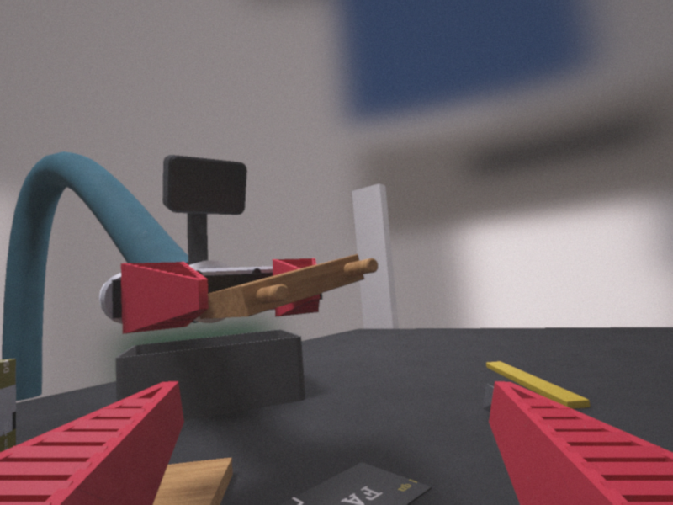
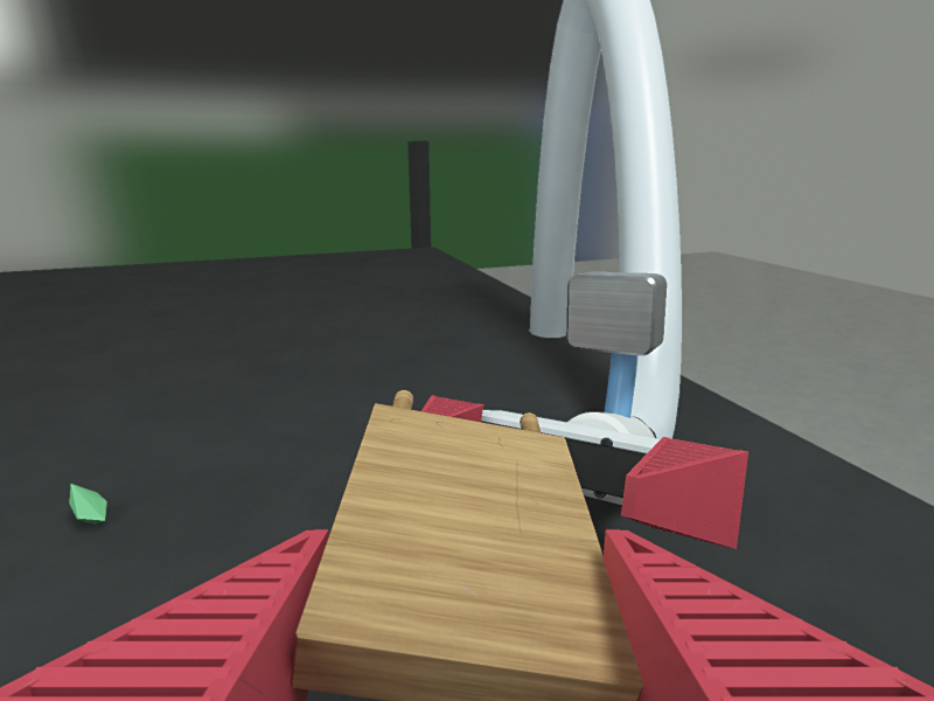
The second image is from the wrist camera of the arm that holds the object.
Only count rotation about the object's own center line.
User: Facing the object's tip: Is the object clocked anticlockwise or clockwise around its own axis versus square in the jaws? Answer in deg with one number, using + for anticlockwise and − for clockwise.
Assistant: 11
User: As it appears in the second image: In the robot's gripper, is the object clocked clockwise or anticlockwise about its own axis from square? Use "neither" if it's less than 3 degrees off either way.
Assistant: clockwise
